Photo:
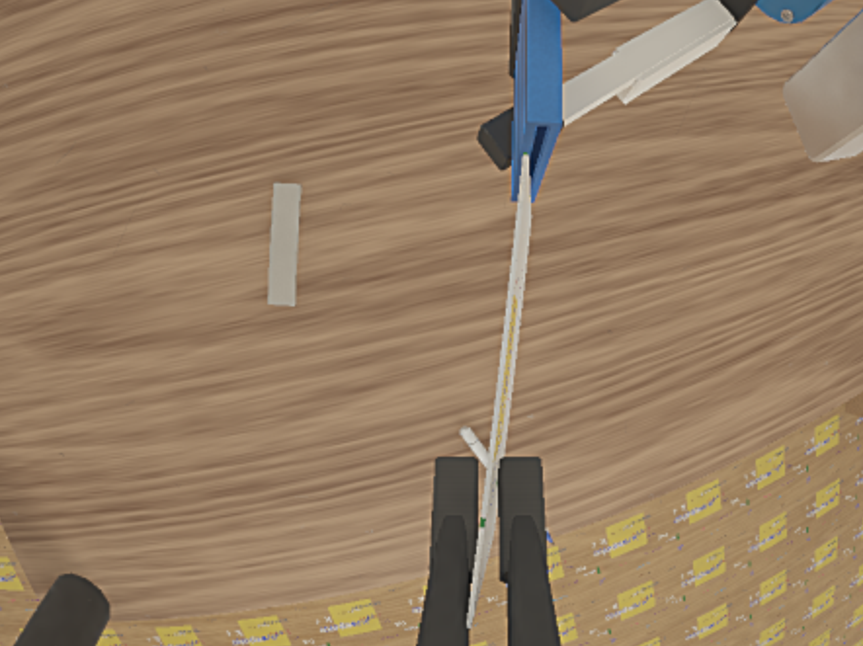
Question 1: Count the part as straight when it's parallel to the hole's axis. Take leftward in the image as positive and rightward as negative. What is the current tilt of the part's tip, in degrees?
-5°
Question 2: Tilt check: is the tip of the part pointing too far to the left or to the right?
right
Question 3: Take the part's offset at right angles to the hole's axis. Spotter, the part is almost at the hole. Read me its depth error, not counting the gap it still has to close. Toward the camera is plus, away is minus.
-5 mm
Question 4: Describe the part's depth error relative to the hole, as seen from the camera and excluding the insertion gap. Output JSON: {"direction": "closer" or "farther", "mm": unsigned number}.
{"direction": "farther", "mm": 5}
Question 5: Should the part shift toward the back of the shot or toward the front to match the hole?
Toward the front
